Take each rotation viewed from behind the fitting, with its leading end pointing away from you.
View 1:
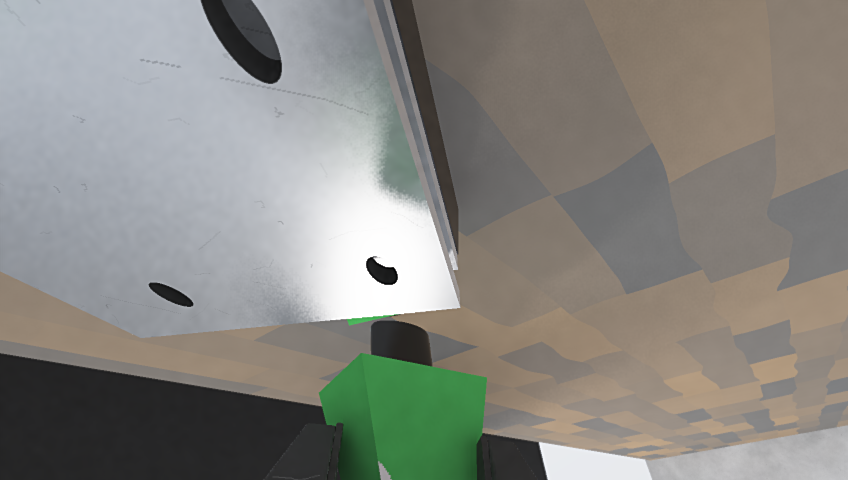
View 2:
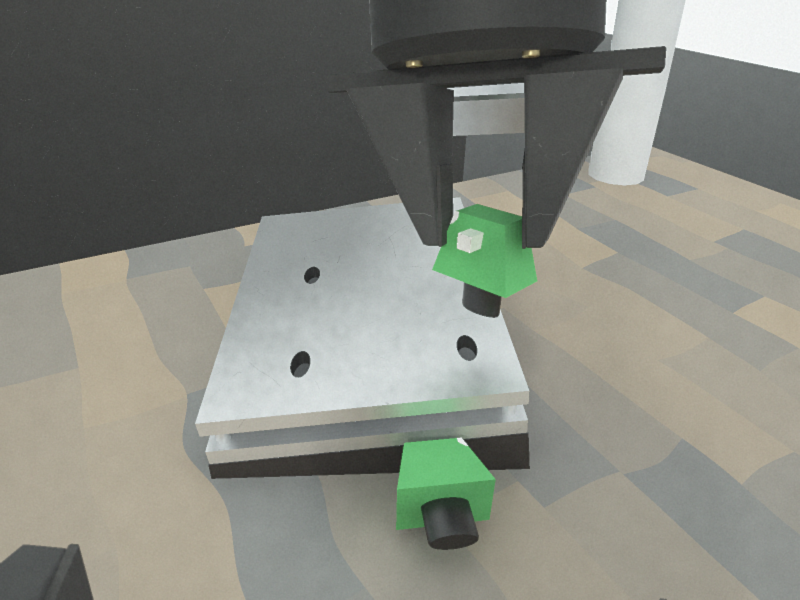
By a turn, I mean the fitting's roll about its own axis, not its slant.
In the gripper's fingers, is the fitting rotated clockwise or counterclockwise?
Clockwise
